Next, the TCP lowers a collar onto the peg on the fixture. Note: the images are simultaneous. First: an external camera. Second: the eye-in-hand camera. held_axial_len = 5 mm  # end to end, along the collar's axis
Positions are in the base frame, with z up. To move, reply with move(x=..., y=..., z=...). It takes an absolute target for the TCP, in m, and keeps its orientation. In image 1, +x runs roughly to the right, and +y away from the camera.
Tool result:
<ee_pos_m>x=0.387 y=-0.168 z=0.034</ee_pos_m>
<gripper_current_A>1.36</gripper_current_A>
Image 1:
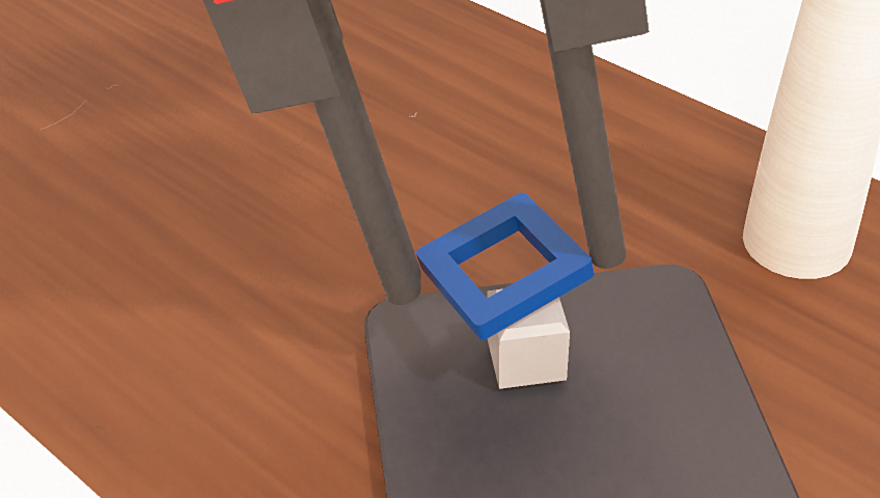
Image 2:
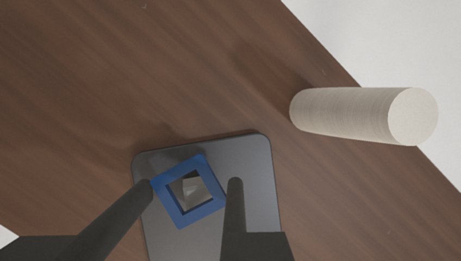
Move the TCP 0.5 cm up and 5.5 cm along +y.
move(x=0.387, y=-0.113, z=0.039)
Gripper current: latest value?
1.36 A
